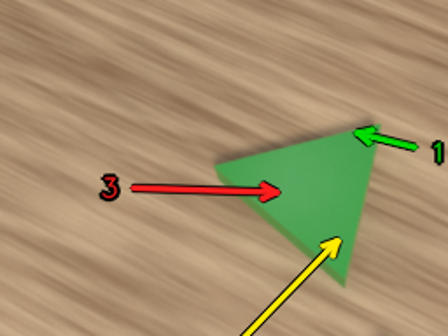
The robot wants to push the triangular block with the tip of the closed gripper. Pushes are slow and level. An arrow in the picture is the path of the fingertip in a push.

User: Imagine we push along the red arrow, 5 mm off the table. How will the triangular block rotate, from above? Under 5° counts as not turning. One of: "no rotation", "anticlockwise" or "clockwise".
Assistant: clockwise
